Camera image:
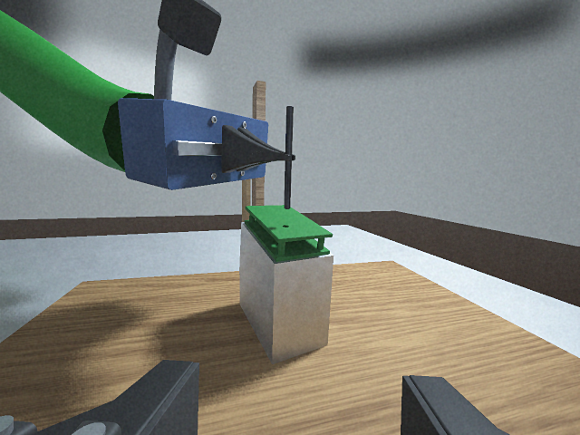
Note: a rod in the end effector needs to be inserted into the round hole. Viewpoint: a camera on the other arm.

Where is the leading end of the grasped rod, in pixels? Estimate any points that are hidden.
(287, 208)

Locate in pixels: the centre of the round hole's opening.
(285, 226)

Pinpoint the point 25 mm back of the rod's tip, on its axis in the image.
(288, 174)

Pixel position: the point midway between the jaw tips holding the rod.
(292, 157)

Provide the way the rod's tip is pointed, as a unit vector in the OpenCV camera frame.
[-0.03, 0.96, 0.29]

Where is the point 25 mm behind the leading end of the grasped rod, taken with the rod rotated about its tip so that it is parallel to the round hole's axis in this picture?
(290, 174)

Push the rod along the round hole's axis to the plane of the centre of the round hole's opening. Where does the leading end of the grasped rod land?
(285, 225)

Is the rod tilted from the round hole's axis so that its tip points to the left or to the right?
right

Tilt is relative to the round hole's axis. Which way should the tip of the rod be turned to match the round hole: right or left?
Left
